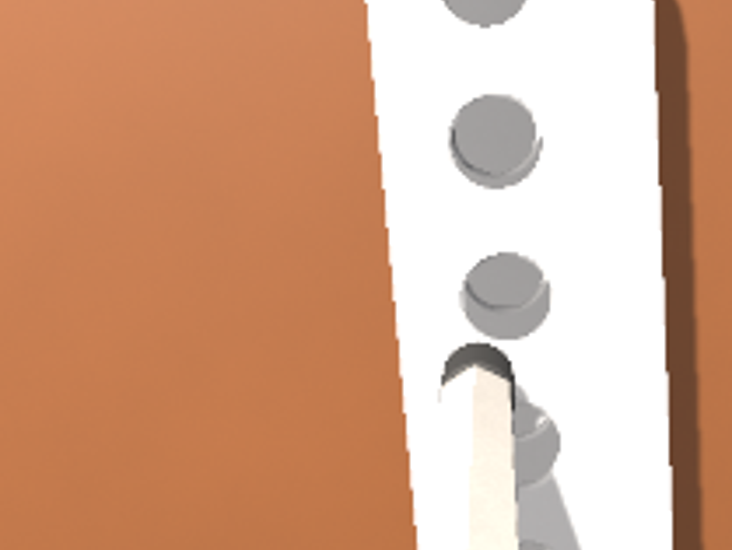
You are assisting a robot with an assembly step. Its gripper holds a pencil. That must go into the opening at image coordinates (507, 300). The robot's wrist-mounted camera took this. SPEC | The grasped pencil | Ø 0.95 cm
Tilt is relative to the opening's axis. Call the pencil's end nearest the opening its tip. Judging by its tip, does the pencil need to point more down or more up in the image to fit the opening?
down
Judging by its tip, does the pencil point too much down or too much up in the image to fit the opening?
up
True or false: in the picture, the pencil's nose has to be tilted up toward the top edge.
False
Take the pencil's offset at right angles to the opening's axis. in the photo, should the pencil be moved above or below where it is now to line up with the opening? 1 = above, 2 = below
1
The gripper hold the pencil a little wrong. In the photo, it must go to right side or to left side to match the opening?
Right side
